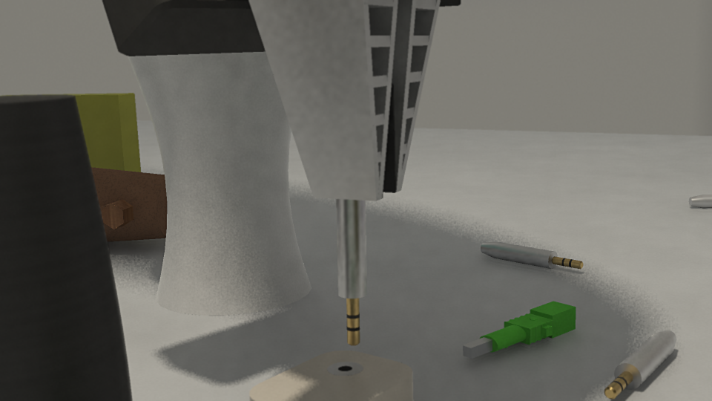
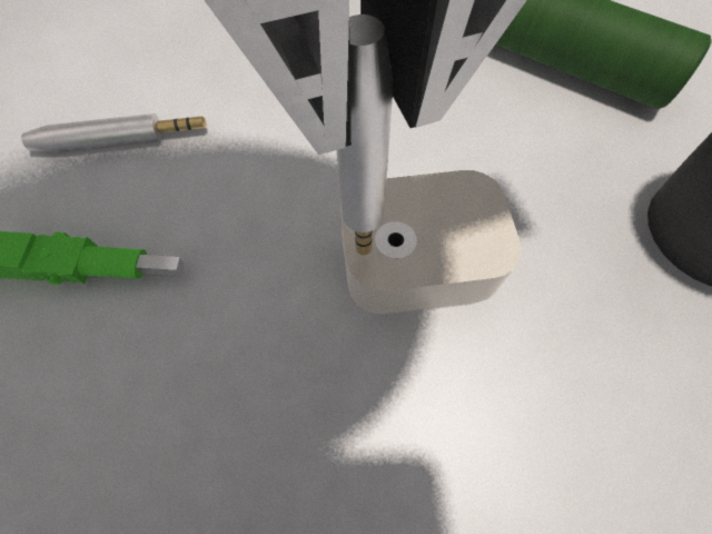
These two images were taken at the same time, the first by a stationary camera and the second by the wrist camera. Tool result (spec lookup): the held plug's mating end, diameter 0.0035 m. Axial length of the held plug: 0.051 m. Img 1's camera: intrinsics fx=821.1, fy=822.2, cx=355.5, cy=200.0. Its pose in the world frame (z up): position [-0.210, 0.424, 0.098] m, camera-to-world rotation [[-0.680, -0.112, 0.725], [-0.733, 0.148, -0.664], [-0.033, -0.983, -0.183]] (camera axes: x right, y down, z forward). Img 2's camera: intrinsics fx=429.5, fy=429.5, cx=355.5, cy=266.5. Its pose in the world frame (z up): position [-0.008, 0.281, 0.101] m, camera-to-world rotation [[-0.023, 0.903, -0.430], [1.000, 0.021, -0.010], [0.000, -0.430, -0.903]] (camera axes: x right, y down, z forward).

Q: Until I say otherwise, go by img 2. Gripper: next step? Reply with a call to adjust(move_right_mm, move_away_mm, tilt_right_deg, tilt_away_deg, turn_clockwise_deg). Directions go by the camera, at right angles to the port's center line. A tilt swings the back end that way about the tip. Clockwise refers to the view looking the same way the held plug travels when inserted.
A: adjust(6.9, 5.2, 1, 0, 0)
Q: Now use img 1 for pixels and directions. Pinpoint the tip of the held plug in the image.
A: [353, 344]
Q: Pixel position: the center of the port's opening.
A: [345, 368]
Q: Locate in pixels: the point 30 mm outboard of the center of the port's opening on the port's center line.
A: [341, 258]
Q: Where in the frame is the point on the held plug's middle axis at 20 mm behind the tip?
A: [352, 272]
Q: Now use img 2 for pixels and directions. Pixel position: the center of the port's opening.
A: [395, 239]
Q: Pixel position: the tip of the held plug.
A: [363, 249]
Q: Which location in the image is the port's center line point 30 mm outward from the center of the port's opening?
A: [411, 151]
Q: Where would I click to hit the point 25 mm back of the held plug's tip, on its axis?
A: [362, 177]
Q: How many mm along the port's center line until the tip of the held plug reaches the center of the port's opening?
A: 3.6 mm
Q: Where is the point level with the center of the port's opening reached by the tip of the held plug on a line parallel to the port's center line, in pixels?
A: [363, 256]
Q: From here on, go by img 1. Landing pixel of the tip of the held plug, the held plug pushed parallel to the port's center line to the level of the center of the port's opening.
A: [354, 356]
